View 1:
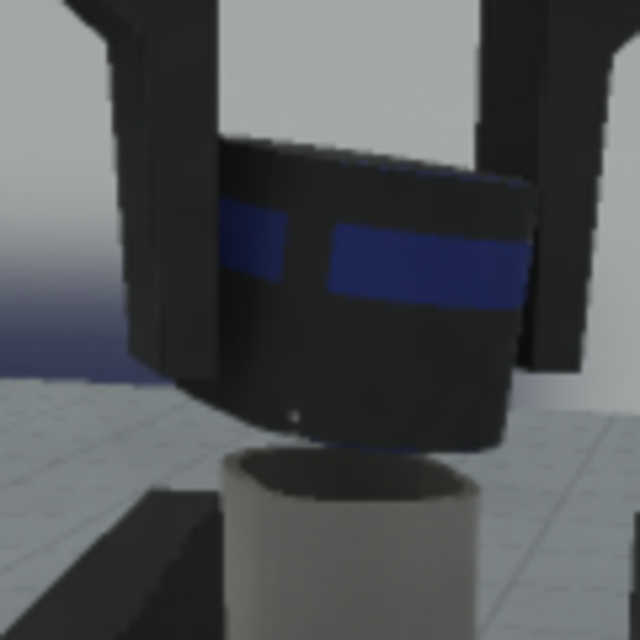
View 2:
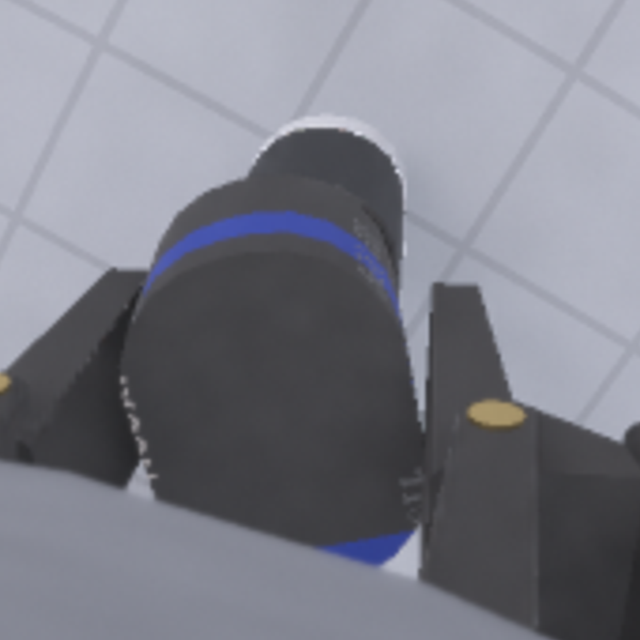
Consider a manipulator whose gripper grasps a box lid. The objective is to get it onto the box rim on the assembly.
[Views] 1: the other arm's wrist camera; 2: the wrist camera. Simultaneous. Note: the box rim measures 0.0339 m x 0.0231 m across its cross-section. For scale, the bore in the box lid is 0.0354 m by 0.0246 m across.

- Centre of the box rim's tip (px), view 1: [347, 473]
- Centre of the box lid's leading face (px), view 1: [335, 413]
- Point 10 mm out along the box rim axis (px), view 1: [349, 374]
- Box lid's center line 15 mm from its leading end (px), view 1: [353, 269]
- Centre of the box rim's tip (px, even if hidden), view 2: [283, 368]
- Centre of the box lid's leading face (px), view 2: [283, 330]
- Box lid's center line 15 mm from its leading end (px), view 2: [280, 385]
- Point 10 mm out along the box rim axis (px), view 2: [273, 402]
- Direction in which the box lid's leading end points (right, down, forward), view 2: [0.01, -0.41, 0.91]
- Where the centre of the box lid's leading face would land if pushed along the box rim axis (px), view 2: [288, 315]
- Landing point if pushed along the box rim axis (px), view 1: [334, 460]

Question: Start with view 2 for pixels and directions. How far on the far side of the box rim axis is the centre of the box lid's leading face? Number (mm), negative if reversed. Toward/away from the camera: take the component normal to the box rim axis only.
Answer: -7.2

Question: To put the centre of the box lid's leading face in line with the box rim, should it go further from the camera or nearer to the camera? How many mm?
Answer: 7.2 mm further

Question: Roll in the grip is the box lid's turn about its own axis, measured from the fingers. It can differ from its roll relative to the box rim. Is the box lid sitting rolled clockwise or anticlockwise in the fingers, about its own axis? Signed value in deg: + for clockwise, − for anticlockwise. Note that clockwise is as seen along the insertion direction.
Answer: -13

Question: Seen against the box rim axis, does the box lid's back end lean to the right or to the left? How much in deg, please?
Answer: 6° right

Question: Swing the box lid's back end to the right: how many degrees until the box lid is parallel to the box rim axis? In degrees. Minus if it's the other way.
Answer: -6

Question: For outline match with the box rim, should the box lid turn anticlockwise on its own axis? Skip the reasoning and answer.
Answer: No

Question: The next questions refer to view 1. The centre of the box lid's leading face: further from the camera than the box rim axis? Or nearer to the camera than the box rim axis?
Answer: Further

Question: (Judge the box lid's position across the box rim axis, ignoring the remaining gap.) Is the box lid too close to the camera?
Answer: No.
